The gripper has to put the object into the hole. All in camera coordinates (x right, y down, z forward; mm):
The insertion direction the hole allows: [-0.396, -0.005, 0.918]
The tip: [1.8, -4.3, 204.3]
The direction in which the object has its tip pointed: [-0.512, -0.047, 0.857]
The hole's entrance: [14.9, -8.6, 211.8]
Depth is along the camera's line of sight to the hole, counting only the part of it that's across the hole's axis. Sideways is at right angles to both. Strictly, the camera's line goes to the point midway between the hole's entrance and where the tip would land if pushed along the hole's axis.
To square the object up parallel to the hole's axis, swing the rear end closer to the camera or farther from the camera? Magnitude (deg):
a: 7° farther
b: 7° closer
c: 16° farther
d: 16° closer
b
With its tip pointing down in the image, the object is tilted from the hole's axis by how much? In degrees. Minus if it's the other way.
-3
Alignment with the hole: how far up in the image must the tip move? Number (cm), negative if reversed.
+0.3
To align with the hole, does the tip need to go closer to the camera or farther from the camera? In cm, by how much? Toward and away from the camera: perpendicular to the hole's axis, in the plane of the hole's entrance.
farther, 1.5 cm
